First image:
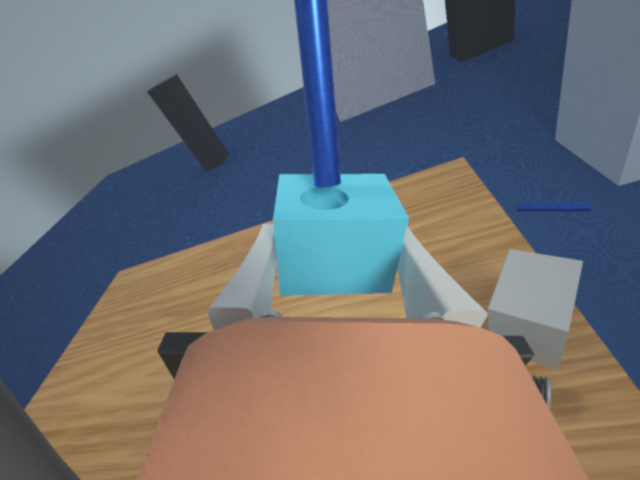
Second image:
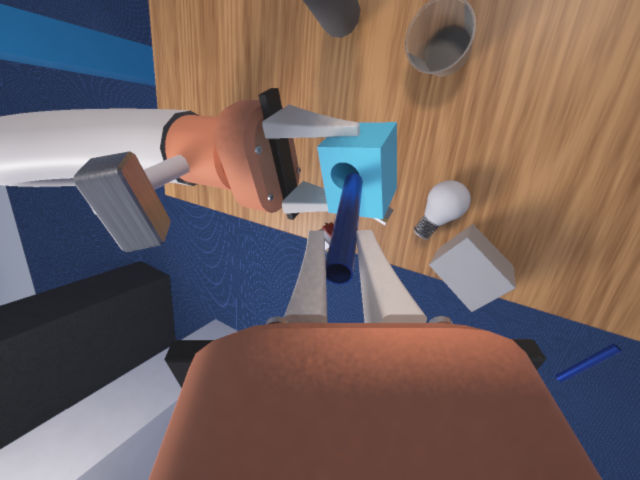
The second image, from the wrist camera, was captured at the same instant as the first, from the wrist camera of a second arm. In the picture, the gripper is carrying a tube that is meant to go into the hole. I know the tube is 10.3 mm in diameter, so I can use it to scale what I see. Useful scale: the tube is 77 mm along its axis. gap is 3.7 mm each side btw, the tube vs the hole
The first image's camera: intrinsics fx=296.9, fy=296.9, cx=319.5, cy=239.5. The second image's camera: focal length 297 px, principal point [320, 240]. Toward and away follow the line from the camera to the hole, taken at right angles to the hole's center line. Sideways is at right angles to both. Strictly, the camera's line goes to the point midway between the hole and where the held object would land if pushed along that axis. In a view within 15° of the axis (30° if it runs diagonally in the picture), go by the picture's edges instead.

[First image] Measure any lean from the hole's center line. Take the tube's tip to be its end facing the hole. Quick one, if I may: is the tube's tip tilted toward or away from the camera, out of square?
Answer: Toward
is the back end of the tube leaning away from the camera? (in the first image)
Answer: yes
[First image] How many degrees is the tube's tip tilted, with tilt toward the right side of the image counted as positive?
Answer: 7°
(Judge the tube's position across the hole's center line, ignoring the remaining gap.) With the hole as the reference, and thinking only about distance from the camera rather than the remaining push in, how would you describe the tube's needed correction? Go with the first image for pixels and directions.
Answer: Closer to the camera
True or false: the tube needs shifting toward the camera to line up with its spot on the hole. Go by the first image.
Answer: True
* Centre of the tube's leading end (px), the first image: [327, 184]
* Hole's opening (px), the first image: [324, 197]
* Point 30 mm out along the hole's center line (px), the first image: [327, 109]
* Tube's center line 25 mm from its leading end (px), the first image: [321, 111]
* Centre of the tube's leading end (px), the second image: [353, 182]
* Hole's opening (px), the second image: [345, 176]
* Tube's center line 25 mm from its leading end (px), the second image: [349, 203]
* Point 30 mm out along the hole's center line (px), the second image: [324, 206]
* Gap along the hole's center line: 2.5 mm
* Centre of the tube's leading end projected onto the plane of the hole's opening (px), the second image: [354, 179]
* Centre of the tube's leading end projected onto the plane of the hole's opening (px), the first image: [327, 190]
